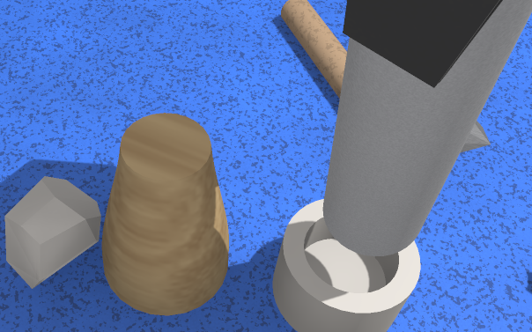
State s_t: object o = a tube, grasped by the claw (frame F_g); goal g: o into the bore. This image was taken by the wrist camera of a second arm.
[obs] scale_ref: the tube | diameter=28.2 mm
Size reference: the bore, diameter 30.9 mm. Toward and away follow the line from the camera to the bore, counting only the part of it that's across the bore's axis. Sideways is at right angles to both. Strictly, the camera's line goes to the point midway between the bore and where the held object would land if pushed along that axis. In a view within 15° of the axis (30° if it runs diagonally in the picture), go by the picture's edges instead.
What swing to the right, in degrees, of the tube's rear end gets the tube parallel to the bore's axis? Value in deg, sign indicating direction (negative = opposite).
3
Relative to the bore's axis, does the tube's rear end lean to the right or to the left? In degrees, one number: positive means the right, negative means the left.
-3
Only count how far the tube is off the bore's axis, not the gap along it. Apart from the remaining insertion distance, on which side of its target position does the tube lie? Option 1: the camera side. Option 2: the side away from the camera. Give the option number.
1
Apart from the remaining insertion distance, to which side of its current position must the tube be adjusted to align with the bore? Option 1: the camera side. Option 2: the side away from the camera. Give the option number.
2
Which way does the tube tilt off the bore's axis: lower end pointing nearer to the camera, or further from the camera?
Further
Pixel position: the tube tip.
(372, 210)
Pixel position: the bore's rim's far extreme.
(365, 217)
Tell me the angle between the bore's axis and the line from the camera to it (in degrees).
36
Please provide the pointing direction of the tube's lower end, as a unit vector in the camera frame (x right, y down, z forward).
[0.11, 0.46, 0.88]
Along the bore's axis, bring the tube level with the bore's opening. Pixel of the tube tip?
(351, 259)
